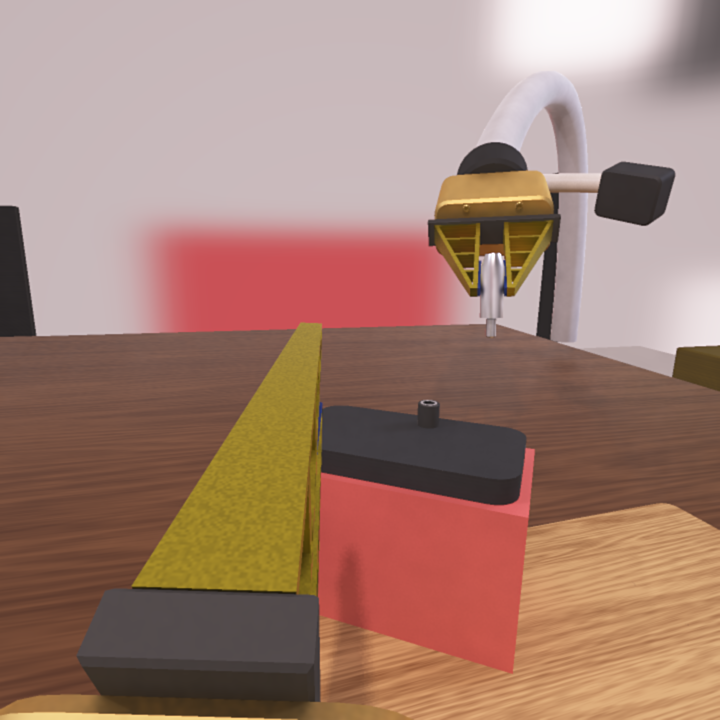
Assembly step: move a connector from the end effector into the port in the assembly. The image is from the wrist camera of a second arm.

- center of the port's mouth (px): (428, 402)
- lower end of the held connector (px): (490, 337)
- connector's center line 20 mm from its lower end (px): (491, 301)
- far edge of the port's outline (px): (429, 401)
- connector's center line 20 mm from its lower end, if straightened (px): (493, 301)
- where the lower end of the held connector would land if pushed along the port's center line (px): (486, 389)

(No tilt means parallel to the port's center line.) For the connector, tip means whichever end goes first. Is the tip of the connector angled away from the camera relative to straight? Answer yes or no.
no

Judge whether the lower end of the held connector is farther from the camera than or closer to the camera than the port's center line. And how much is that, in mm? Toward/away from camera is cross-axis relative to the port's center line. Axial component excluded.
33.1 mm farther

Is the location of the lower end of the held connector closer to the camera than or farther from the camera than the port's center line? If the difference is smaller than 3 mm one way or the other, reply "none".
farther

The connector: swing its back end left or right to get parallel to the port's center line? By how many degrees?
2.2° right

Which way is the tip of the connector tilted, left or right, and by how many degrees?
Right, 2.2 degrees
